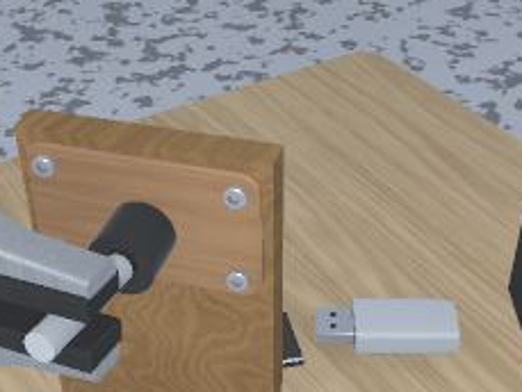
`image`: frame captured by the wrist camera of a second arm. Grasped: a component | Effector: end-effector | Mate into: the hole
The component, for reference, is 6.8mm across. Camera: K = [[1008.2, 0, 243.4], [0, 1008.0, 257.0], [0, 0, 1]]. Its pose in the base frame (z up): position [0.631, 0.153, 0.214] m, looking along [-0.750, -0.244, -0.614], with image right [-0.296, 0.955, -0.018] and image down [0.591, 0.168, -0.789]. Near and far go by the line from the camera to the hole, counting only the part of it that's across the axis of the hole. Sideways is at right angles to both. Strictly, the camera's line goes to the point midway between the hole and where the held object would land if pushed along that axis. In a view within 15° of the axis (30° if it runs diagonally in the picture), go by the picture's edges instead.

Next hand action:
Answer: Swing the component's back end 8 deg right and 2 deg to the far side, pivoting on its tip. Then guide it straight in.
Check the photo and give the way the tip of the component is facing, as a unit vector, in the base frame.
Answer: [-0.99, 0.10, -0.11]
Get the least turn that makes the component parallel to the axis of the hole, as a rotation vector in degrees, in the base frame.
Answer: [0, 6, 6]
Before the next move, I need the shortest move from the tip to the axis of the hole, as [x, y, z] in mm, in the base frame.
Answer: [0.0, 0.0, 0.0]
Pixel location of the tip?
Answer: (119, 267)
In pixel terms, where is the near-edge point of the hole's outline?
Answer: (128, 253)
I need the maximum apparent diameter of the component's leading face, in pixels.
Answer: 31 px
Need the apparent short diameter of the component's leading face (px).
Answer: 23 px
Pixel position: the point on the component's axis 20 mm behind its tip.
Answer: (71, 315)
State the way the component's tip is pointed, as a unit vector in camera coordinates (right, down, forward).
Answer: [0.39, -0.48, 0.78]
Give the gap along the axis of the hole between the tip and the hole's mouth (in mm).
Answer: 1 mm
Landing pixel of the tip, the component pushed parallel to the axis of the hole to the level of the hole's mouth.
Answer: (120, 265)
